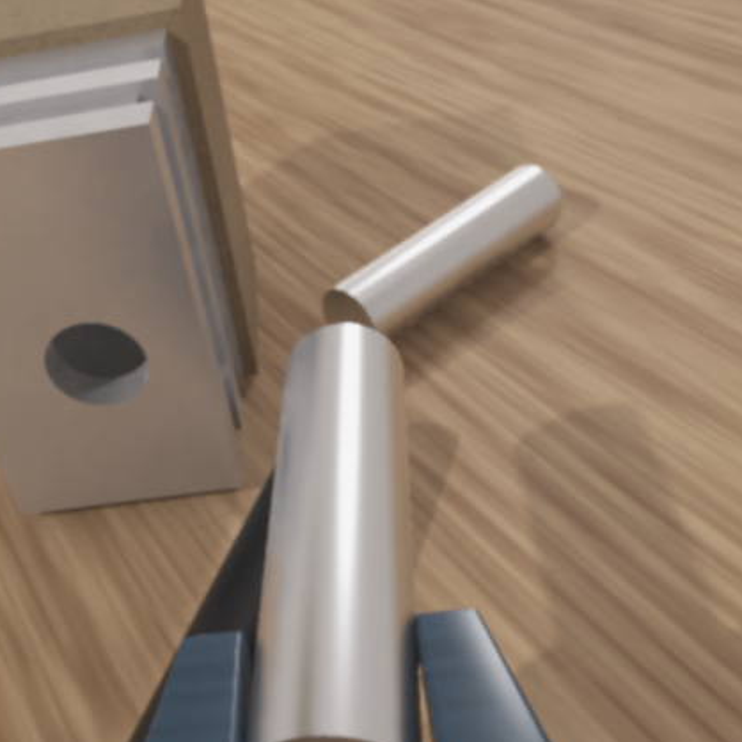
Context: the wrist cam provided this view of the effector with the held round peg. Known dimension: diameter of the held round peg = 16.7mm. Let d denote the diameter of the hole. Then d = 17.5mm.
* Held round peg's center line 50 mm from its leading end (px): [336, 665]
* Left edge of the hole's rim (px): [44, 362]
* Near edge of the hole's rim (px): [94, 322]

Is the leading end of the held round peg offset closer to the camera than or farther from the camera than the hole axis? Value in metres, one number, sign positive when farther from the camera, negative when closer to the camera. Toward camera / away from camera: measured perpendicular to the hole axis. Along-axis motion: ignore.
-0.0170

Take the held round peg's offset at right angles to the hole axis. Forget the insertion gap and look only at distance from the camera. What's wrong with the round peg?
Too close to the camera.
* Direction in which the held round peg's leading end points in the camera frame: [0.08, -0.66, 0.75]
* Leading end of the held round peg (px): [344, 373]
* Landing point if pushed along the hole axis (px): [334, 293]
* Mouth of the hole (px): [96, 365]
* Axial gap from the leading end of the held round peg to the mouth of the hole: 0.0205 m
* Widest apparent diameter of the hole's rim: 105 px
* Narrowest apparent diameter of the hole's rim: 81 px

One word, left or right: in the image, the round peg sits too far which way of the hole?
right

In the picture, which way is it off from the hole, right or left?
right
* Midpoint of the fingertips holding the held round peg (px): [330, 635]
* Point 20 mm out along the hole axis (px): [81, 445]

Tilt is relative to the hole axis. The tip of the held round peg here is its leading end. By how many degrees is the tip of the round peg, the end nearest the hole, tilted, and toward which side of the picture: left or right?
6° to the right

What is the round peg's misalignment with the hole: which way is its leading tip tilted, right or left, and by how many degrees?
Right, 6 degrees

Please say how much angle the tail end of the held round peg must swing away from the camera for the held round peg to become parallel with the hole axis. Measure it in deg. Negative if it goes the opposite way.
+1
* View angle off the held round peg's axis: 37 deg
